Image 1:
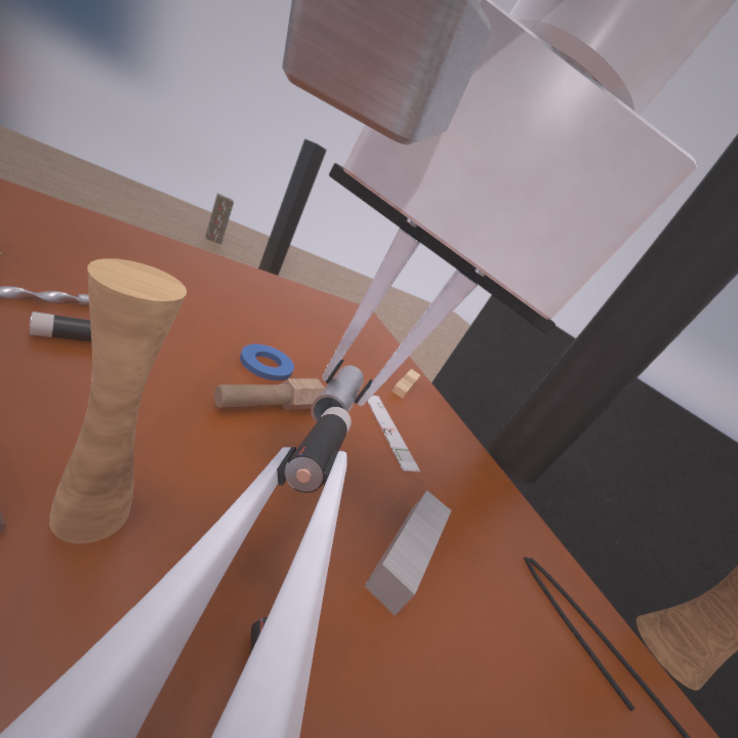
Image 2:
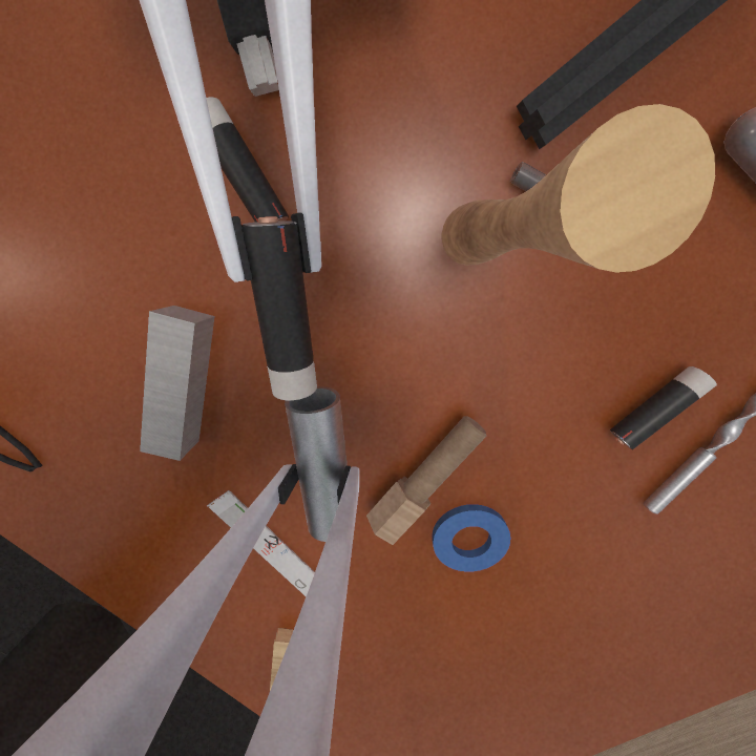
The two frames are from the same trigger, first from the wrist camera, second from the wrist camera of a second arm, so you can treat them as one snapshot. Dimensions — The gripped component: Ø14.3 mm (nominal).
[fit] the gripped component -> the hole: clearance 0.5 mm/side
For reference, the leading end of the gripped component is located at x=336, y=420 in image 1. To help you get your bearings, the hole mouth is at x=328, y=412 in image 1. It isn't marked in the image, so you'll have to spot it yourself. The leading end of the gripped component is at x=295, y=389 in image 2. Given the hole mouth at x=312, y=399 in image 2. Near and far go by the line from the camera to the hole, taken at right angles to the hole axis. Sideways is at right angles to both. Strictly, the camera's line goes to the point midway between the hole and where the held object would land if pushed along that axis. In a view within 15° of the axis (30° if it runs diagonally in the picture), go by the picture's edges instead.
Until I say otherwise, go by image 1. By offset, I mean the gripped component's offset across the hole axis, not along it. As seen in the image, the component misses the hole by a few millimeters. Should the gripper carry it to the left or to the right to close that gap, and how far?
To the left, 5 mm

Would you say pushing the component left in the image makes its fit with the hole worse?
No

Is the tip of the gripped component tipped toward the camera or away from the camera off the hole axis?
away

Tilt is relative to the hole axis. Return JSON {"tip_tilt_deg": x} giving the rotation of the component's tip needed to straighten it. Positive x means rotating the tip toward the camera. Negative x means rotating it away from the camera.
{"tip_tilt_deg": 2}
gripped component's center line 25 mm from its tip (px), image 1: x=323, y=443
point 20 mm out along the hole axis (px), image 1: x=317, y=429
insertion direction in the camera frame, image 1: [0.13, -0.26, 0.96]
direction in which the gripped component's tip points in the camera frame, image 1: [0.13, -0.22, 0.97]
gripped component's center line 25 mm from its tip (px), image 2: x=283, y=315
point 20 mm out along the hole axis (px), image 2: x=304, y=342
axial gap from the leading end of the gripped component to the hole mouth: 4 mm
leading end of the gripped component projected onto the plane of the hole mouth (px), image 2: x=296, y=399
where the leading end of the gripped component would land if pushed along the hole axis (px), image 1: x=338, y=417

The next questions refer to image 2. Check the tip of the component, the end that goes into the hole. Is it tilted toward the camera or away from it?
Away from it

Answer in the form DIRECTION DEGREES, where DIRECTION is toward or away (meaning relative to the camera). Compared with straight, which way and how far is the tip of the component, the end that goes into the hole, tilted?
away 2
